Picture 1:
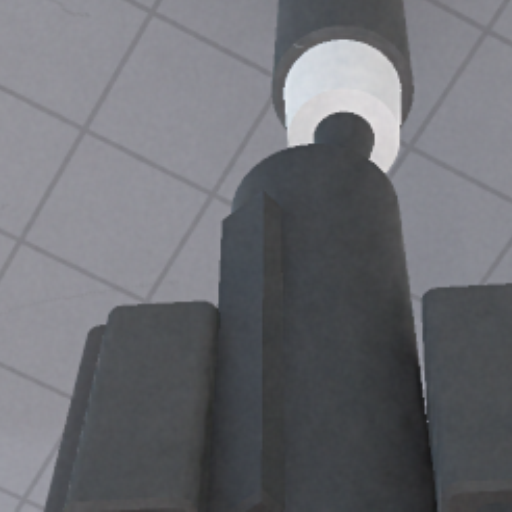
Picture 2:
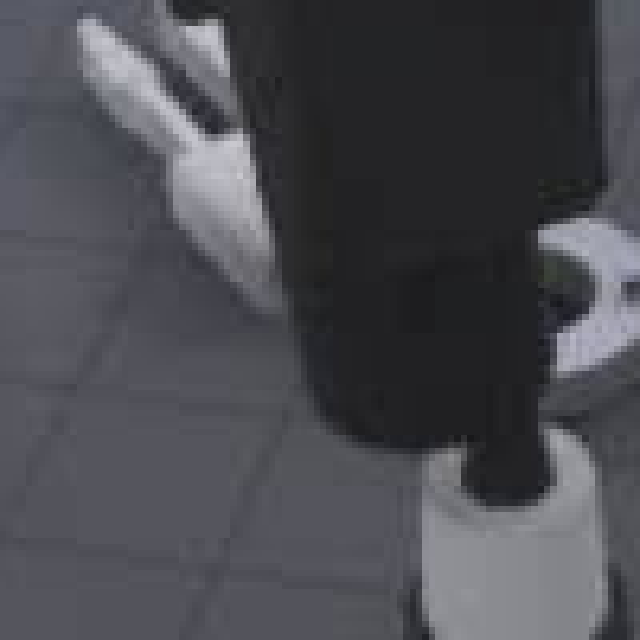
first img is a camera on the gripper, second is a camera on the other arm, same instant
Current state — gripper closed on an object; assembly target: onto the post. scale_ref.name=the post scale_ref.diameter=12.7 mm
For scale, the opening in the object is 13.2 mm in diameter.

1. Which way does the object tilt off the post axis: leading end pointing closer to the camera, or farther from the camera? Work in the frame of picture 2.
farther

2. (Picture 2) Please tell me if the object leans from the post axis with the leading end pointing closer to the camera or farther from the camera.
farther

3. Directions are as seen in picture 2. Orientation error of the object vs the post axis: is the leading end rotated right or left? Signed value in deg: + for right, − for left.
+4.9

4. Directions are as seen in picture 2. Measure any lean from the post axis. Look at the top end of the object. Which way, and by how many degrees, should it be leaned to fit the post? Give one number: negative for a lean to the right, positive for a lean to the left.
-4.9°

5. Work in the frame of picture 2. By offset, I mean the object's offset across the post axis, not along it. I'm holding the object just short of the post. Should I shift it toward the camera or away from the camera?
I should shift it toward the camera.

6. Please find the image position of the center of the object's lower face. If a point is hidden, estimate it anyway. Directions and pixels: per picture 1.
(315, 214)

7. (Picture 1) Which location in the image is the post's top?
(344, 173)

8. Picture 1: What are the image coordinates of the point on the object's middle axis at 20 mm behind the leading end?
(321, 344)

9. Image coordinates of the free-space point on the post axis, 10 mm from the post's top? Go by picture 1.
(345, 224)

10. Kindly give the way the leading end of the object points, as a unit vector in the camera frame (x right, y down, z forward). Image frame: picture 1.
[-0.02, -0.45, 0.89]

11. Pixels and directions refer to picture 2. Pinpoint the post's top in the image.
(502, 391)

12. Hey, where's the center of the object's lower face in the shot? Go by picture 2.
(431, 365)

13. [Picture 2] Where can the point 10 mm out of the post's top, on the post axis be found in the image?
(494, 270)

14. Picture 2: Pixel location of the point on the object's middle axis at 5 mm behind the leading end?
(420, 309)

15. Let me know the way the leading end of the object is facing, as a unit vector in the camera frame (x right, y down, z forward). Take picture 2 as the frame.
[0.11, 0.71, 0.69]

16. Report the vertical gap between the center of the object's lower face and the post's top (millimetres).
1

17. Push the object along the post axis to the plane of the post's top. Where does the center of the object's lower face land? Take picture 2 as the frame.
(432, 376)

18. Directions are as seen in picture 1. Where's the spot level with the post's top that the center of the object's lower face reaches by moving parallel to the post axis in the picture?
(315, 209)

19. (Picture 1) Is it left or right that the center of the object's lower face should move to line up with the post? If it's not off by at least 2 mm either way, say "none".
right

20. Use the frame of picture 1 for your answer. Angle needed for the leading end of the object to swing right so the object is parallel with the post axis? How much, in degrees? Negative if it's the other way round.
+1.8
